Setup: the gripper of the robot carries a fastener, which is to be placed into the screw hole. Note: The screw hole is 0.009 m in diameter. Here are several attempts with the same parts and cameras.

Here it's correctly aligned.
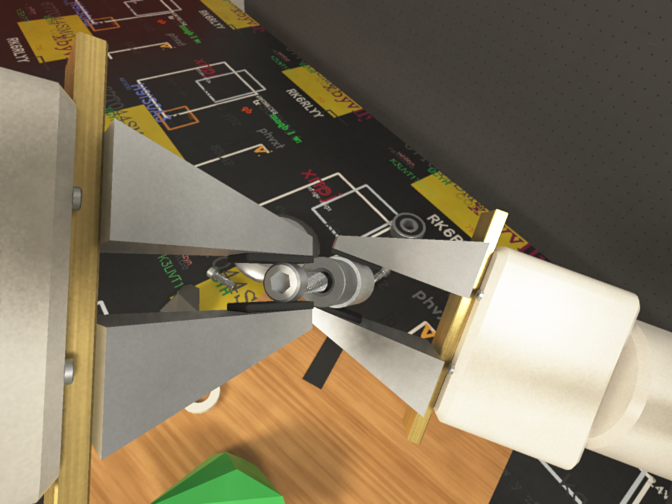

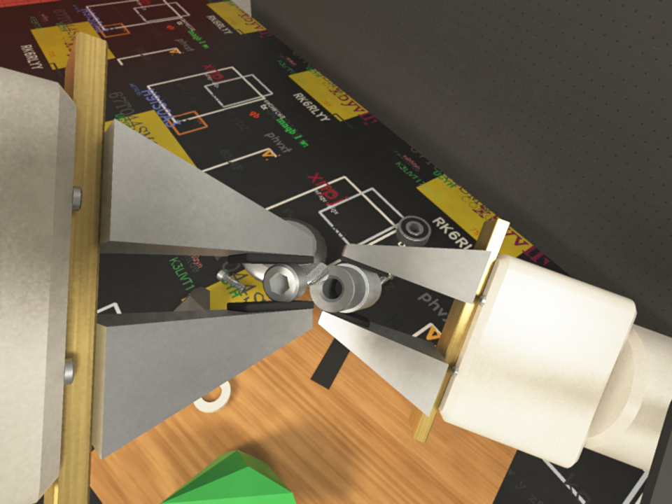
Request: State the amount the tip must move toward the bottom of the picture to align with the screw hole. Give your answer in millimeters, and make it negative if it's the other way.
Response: 7
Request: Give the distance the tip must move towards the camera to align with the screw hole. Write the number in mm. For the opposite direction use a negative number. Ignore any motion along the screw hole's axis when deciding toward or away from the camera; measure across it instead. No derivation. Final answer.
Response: 0
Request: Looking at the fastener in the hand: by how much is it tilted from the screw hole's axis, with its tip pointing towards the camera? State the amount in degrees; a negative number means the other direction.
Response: 1
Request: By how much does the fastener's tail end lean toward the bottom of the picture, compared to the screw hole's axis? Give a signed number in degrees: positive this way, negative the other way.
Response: 7

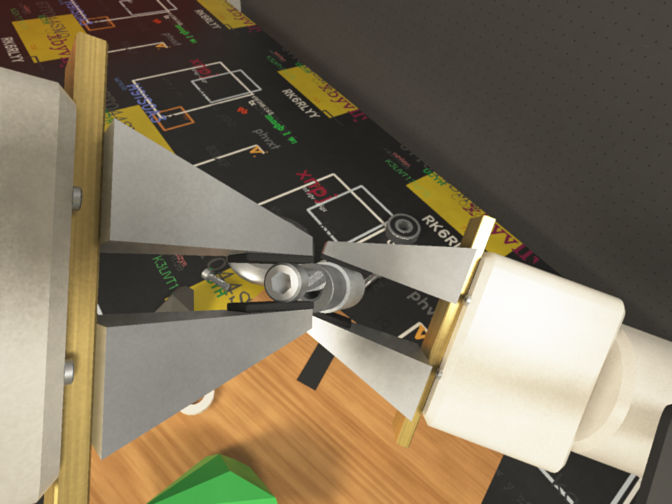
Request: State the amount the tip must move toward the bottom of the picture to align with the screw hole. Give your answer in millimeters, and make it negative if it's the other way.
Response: 3
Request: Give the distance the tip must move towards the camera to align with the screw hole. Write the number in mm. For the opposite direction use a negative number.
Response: -4
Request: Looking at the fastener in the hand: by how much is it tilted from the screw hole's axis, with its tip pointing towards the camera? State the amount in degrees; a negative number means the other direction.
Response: -1
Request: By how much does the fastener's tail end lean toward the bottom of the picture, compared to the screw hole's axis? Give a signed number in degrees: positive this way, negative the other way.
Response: 1

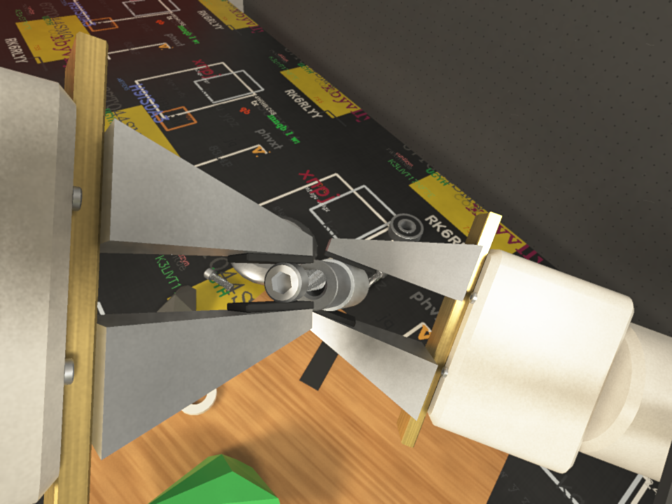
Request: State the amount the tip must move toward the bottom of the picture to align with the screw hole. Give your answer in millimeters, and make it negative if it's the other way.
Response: 2
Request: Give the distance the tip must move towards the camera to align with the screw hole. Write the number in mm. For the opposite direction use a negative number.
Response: -2
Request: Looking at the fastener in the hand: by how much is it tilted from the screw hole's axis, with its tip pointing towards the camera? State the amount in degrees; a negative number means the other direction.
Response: -2
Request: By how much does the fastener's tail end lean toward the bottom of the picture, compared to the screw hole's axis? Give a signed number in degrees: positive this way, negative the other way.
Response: 2

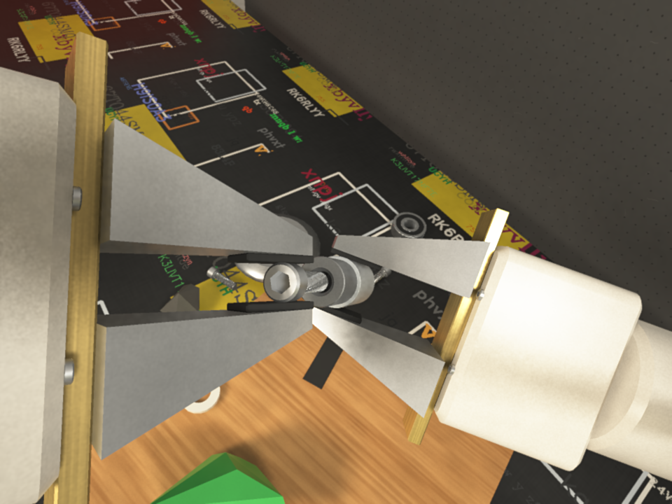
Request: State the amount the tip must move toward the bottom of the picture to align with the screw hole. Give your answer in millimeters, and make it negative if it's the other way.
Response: 0
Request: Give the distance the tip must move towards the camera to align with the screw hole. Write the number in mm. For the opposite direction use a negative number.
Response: 0
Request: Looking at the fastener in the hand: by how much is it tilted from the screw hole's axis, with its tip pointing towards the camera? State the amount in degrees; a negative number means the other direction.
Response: 0
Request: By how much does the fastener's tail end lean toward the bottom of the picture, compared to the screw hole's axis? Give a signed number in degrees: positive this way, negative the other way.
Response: 0

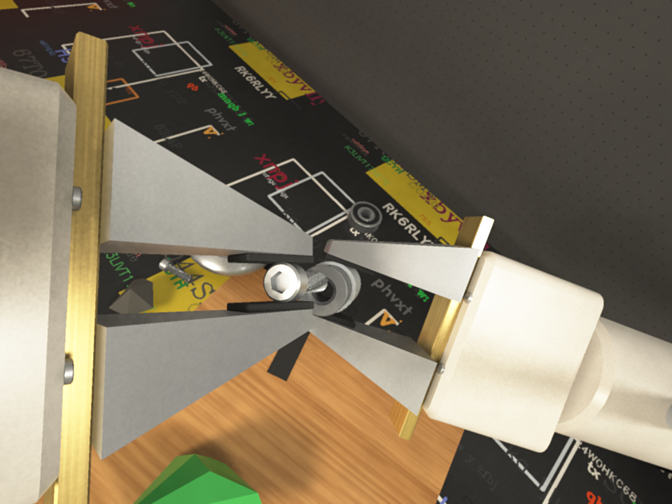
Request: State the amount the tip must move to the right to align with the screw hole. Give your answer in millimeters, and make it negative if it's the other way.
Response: 1
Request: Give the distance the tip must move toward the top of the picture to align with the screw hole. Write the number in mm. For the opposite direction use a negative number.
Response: -3
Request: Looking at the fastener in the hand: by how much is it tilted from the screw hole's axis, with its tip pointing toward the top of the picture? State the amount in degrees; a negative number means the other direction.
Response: -3
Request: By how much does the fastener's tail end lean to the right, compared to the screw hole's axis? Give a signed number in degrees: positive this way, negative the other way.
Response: -9

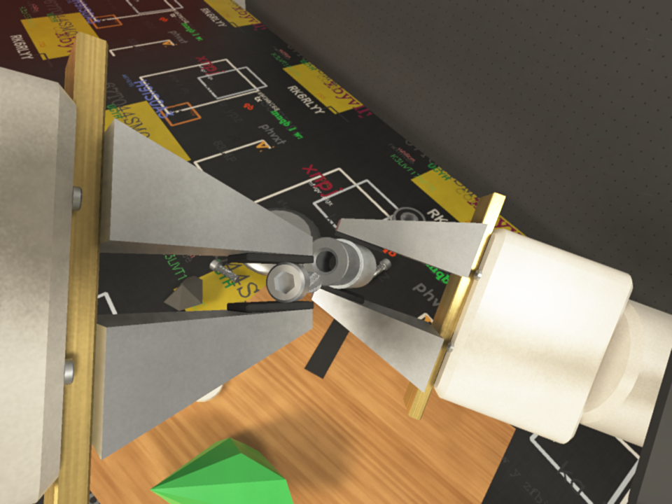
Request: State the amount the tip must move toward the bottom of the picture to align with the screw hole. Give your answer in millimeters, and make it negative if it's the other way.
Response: -9
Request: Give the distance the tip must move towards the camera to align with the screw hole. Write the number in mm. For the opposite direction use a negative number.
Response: 2
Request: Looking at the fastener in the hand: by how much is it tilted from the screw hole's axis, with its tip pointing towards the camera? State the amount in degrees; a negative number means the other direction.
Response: -6
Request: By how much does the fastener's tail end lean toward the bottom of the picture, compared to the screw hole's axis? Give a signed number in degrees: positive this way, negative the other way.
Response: -1
